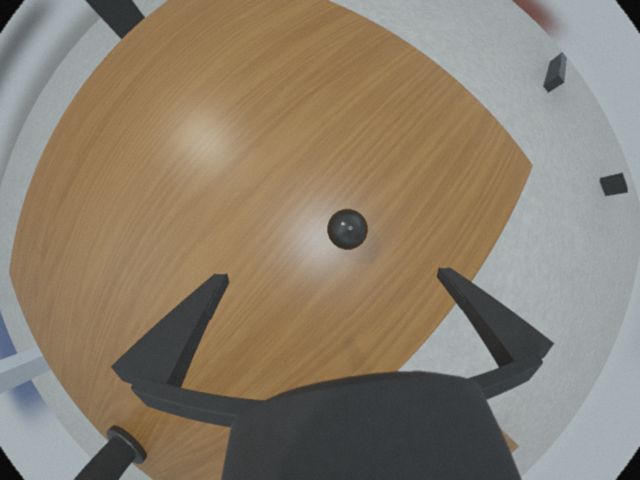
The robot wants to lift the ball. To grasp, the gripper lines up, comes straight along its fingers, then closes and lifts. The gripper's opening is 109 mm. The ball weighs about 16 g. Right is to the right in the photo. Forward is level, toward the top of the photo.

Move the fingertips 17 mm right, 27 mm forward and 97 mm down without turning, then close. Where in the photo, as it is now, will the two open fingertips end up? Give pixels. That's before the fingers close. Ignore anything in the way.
[285, 232] and [402, 230]

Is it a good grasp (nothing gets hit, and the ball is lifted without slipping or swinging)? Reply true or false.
true
